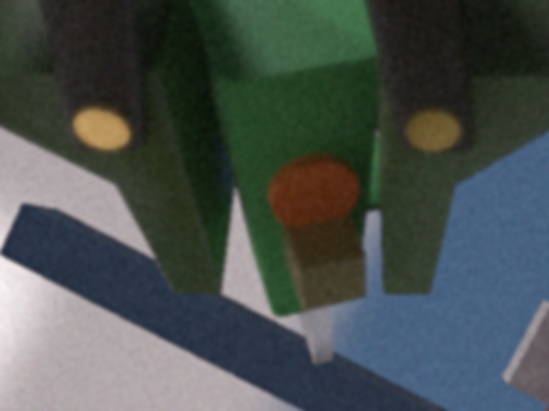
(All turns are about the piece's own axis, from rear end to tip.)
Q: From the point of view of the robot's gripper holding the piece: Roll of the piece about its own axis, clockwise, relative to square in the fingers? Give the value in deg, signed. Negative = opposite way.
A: -19

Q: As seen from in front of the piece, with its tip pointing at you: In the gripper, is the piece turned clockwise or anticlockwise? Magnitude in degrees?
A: Clockwise, 19 degrees

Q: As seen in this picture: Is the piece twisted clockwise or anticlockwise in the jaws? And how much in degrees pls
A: Anticlockwise, 19 degrees

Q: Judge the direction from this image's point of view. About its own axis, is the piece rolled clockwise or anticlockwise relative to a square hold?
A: Anticlockwise

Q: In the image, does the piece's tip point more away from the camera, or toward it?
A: Away
